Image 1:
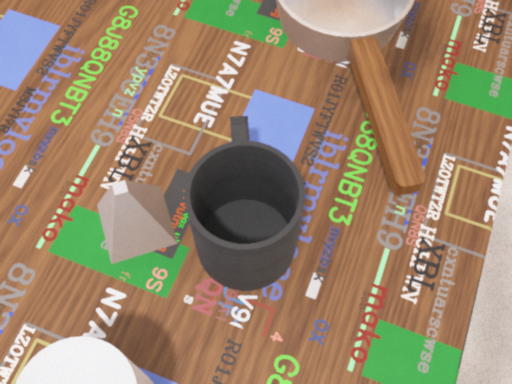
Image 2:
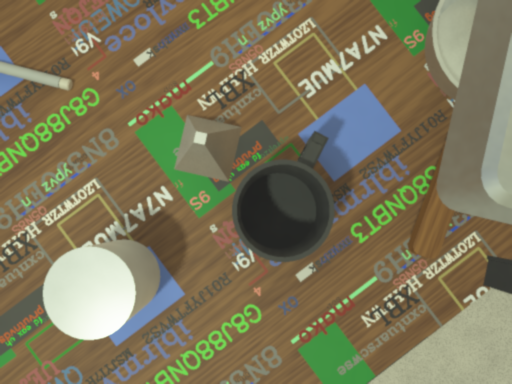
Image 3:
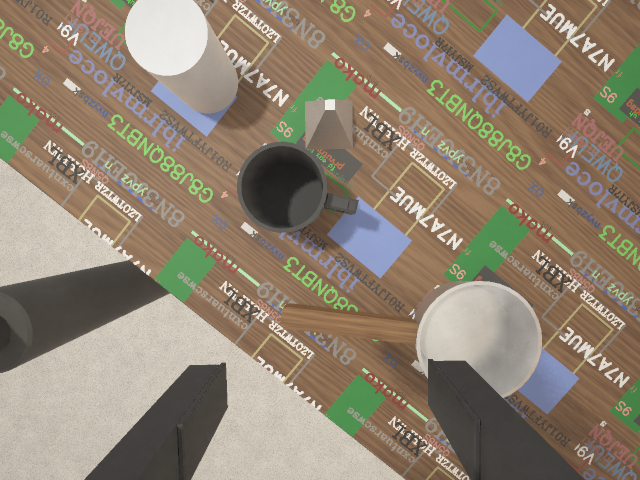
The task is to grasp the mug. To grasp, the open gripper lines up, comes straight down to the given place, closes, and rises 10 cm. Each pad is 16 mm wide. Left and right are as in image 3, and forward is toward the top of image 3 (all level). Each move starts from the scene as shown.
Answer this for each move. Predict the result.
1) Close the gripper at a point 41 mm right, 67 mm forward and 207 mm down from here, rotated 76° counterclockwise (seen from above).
The fingers miss it, and close on air.
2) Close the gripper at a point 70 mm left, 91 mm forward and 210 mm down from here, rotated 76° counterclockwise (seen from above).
A finger catches its edge, and pushes it aside.
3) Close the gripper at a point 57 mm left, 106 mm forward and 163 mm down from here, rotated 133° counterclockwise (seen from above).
It's held firmly, and lifts cleanly.
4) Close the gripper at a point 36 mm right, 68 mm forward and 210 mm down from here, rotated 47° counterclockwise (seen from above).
It slips out as the fingers close.
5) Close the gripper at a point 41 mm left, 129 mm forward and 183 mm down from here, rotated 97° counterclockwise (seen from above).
It's held firmly, and lifts cleanly.
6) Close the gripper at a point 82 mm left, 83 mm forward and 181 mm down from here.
It's held firmly, and lifts cleanly.
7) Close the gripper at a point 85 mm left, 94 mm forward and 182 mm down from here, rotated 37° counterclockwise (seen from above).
A finger hits the mug on the way in.
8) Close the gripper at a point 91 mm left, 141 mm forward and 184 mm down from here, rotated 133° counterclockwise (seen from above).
A finger hits the cylinder on the way in.
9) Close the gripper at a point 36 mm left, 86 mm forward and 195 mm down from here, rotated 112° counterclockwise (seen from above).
A finger hits the mug on the way in.
